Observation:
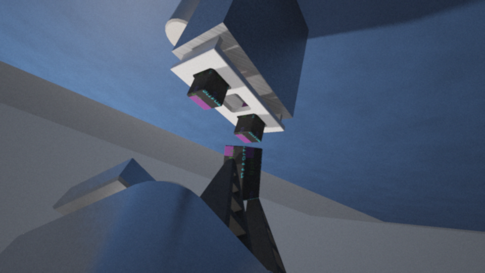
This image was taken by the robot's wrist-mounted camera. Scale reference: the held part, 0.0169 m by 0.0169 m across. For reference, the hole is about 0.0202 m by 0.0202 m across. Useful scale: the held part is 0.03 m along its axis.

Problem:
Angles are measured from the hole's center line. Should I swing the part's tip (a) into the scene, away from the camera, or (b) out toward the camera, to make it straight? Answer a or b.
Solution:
a

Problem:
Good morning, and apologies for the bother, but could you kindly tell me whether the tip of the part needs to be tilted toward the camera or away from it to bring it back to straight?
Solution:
Away

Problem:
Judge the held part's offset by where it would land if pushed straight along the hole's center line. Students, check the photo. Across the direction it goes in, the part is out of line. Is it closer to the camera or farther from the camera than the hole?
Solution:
Closer

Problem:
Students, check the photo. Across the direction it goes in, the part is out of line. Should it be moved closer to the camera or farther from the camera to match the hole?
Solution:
Farther

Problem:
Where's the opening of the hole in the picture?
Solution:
[234, 103]

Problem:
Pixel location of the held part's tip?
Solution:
[244, 146]

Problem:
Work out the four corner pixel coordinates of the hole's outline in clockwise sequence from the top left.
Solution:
[215, 98], [236, 92], [252, 109], [232, 113]

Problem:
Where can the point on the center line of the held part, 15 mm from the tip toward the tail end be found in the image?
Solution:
[241, 171]

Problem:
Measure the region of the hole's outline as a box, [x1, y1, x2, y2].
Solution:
[215, 92, 252, 113]

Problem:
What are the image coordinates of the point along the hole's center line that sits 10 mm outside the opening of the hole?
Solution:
[230, 115]

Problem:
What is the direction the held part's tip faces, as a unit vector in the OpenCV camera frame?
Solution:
[0.08, -0.99, 0.09]

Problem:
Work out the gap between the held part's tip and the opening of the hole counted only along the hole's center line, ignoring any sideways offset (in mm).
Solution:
35.1

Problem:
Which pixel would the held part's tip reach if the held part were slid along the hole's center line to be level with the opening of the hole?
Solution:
[257, 100]

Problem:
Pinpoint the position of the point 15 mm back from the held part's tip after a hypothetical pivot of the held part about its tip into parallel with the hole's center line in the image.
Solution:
[237, 170]
